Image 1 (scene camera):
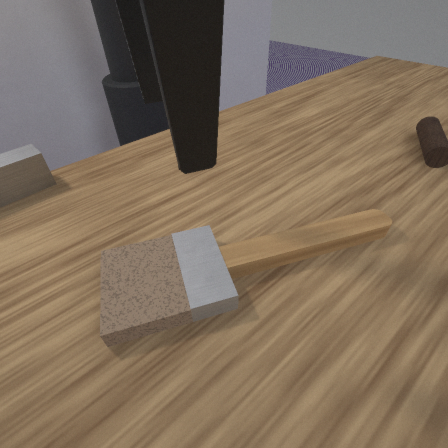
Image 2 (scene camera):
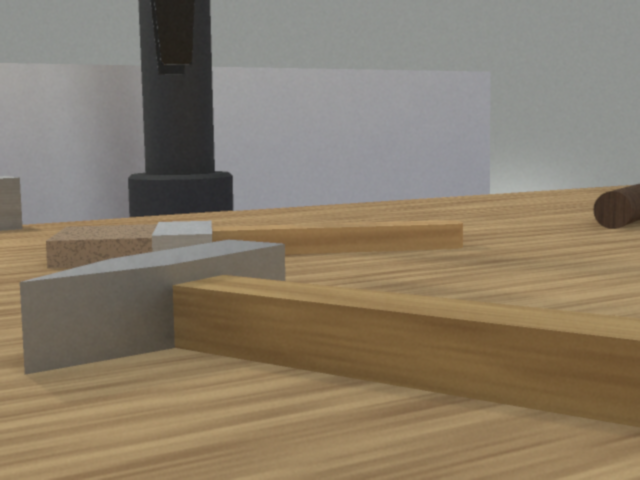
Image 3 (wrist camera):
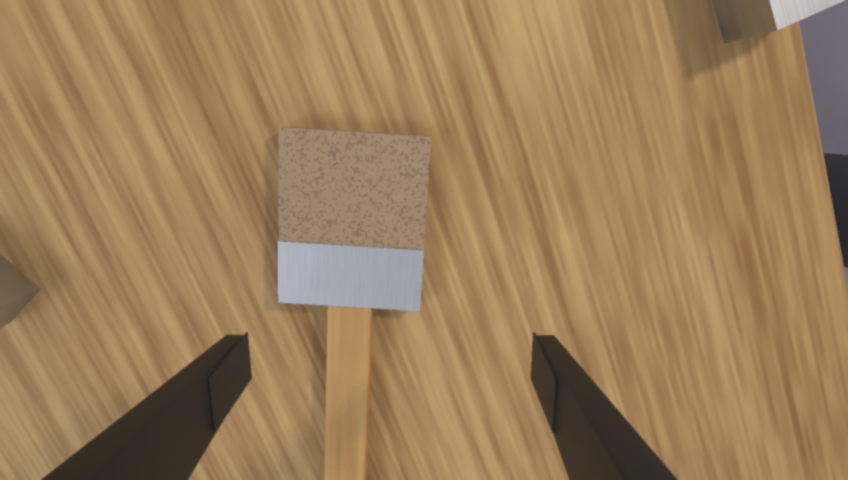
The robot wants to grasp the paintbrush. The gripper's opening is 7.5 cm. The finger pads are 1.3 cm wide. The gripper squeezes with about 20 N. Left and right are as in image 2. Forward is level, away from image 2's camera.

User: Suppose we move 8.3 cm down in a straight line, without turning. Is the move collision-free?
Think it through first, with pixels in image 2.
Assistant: Path of the gripper's tip: (173, 69) to (179, 240)
Height above the table: 8.7 cm to 0.4 cm
After 7.5 cm, a finger hits the paintbrush at (197, 232).
Answer: No
